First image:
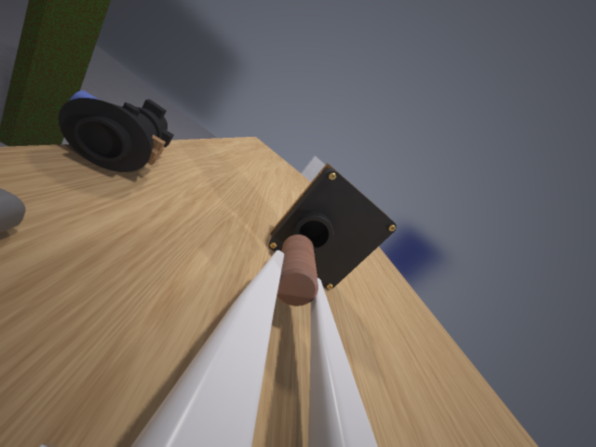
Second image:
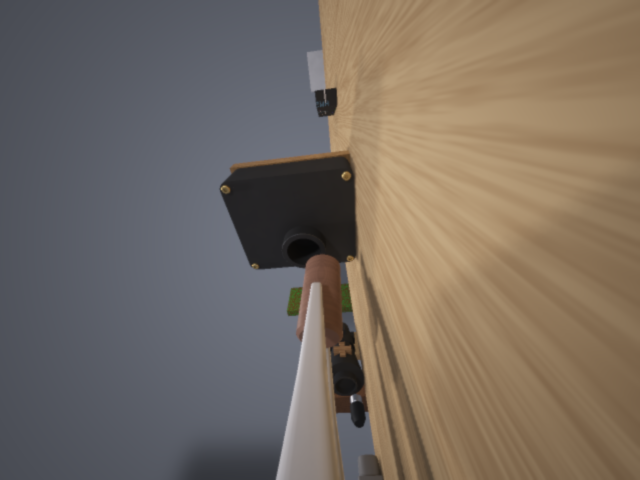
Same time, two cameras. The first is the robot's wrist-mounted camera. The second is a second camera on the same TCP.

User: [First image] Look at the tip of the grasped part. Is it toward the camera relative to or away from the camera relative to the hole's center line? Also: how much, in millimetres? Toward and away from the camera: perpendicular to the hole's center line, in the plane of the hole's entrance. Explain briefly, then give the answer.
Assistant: The first image: leading end at (297, 248), hole at (313, 234)
The second image: leading end at (323, 266), hole at (304, 252)
Let g be the gap along the axis, d the offset away from the first image's camera, and s the offset to the right in the first image
s ≈ -14.5 mm
In the first image it looks 10.9 mm out along the axis: 0.4 g + 0.91 d + 0.09 s = 10.9
In the second image it looks 9.6 mm out along the axis: 0.63 g - 0.62 d - 0.47 s = 9.6
Solving: g = 12.3 mm, d = 8.0 mm
Answer: Away, 8.0 mm
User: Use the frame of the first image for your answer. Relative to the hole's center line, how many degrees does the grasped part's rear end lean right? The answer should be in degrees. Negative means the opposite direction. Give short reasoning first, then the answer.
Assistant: Leading end at (297, 248)
50 mm back along its center line: (296, 279)
If it were straight, that would be at (294, 282)
The difference has a component of 1.8 px right
At about 1.5 px/mm, that's 1.8 / 1.5 = 1.2 mm
Its rear end leans asin(1.2 / 50) = 1° that way, so its leading end points left
Answer: +1
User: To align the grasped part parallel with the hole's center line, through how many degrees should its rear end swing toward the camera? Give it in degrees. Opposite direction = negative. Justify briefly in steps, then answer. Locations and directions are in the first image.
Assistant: Leading end at (297, 248)
50 mm back along its center line: (296, 279)
If it were straight, that would be at (294, 282)
The difference has a component of 2.9 px toward the camera
At about 1.27 px/mm, that's 2.9 / 1.27 = 2.3 mm
Its rear end leans asin(2.3 / 50) = 3° that way, so its leading end points away from the camera
Answer: -3
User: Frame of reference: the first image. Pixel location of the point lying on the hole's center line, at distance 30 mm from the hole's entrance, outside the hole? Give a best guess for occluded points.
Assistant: (314, 249)
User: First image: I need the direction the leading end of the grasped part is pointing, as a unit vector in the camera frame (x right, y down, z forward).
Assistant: [0.02, -0.30, 0.95]
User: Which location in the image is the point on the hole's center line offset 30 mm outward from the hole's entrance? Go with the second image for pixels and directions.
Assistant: (301, 278)
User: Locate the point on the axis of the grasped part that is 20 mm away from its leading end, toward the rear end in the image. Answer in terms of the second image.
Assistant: (322, 284)
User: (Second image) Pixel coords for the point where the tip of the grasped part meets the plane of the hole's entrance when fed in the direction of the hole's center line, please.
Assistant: (322, 256)
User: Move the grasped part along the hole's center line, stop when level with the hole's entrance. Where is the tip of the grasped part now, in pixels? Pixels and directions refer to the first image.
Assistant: (298, 242)
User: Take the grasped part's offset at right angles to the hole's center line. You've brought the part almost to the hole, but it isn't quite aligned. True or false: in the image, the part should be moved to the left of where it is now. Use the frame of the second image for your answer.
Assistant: True
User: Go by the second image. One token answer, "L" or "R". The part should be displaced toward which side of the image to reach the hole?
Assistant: L
